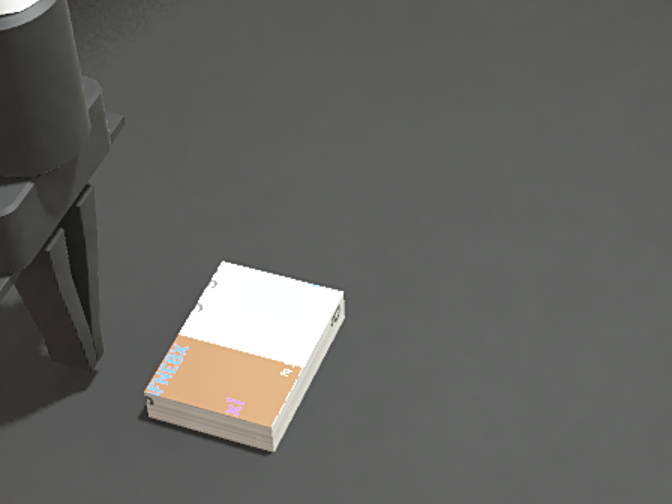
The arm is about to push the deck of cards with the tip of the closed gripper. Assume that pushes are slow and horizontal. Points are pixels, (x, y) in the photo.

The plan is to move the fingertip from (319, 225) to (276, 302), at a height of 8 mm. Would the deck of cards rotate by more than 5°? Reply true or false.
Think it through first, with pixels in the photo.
In the photo, it goes mostly down.
The center of mass is at (247, 353).
The push's line passes through the center of mass.
Pushing down, through the center of mass, slides it with almost no turn.
Answer: false
